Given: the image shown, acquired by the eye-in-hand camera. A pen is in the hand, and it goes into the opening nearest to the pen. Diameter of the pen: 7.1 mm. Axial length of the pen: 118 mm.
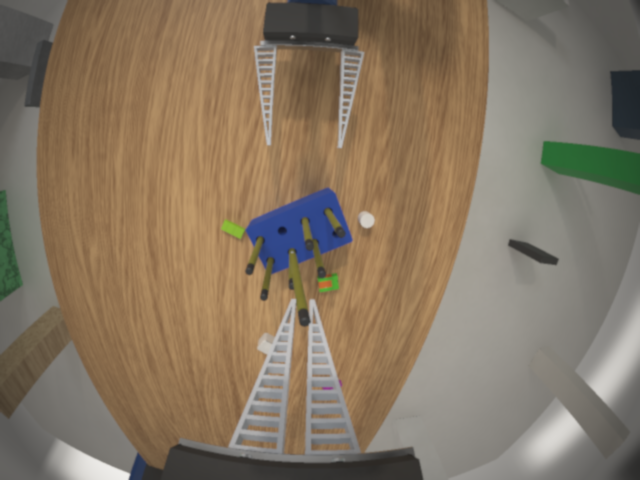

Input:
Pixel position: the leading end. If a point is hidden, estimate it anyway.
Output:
(292, 251)

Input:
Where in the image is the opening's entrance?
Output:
(282, 231)

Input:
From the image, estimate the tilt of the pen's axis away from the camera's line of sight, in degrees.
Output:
22°

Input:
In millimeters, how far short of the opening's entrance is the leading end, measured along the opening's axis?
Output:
Hard to tell at this size: probably 15 to 45 mm. A closer look would settle it.

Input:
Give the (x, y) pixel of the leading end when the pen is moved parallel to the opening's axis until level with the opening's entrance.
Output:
(292, 239)

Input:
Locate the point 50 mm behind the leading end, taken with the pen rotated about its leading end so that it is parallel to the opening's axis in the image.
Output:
(292, 272)

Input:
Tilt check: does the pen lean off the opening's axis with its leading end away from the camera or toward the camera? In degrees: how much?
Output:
toward, 1°

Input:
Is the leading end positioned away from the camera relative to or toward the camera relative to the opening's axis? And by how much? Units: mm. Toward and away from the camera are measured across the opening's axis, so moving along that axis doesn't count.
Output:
away, 9.3 mm

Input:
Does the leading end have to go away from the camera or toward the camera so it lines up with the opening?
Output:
toward

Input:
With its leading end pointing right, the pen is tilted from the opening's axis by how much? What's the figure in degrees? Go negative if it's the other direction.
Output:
-4
